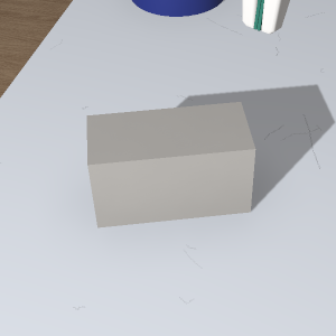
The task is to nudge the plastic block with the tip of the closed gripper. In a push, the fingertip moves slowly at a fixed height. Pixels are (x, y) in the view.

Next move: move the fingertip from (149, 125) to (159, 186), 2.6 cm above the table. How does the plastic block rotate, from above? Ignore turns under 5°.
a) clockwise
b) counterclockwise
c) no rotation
b
